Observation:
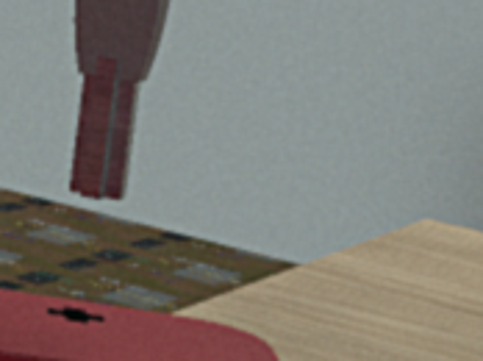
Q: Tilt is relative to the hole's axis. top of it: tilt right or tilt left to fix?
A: right
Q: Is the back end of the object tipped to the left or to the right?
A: left
